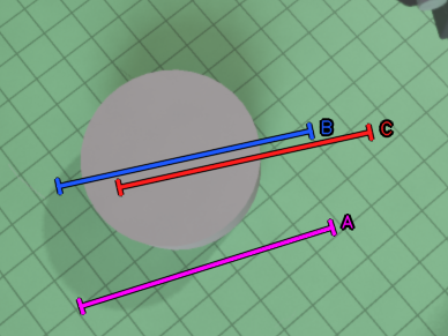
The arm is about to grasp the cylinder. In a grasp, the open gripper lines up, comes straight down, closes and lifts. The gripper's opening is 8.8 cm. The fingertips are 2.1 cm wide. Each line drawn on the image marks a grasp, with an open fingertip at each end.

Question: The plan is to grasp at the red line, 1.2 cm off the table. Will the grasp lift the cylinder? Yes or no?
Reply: No
